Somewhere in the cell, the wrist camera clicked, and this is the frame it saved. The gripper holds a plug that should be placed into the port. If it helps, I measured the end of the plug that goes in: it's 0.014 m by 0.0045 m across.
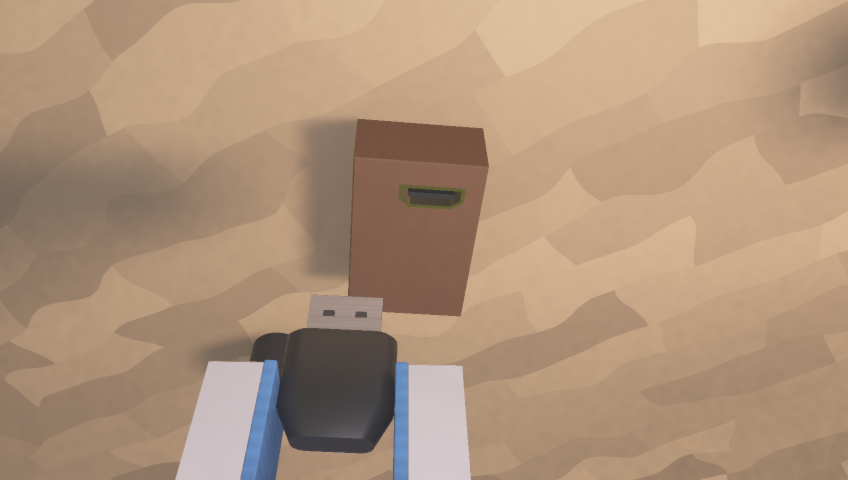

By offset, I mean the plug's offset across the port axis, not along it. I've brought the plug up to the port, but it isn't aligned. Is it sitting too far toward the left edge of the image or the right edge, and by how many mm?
The left edge, 17.6 mm

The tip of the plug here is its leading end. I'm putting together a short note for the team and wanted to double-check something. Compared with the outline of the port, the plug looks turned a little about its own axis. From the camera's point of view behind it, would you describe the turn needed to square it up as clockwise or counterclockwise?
Clockwise

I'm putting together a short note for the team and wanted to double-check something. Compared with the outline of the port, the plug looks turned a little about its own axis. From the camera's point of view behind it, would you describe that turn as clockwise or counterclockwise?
Counterclockwise

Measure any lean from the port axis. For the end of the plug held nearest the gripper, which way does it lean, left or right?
left

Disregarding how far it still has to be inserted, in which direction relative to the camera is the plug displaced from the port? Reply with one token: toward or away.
toward

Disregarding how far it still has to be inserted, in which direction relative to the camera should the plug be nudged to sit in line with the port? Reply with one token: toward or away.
away

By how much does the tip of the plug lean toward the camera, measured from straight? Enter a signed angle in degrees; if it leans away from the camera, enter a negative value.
11°

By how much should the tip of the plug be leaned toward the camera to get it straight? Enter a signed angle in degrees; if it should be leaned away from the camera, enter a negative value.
-11°

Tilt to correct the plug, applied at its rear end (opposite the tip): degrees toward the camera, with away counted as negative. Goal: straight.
11°
